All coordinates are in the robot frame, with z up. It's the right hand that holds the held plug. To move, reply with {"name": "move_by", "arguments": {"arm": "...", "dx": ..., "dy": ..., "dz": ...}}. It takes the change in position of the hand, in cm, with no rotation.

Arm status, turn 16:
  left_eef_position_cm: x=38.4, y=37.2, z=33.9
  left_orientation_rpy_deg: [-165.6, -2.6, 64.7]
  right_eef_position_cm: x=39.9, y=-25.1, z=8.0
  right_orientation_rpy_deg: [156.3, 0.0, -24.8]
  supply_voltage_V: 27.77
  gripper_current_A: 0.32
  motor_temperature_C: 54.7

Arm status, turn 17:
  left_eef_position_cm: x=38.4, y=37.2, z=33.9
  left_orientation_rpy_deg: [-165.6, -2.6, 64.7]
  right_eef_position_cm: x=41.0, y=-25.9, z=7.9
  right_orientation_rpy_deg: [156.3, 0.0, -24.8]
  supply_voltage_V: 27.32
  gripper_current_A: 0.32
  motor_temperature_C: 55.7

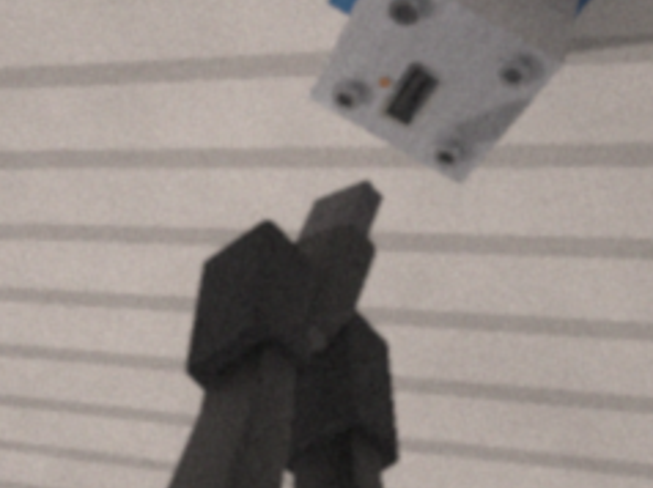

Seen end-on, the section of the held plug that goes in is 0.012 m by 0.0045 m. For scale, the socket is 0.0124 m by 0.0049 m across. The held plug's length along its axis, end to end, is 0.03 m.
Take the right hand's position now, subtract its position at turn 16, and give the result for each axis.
x=1.1, y=-0.8, z=-0.1

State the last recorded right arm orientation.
[156.3, 0.0, -24.8]

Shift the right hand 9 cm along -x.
{"name": "move_by", "arguments": {"arm": "right", "dx": -9.0, "dy": 0.0, "dz": 0.0}}
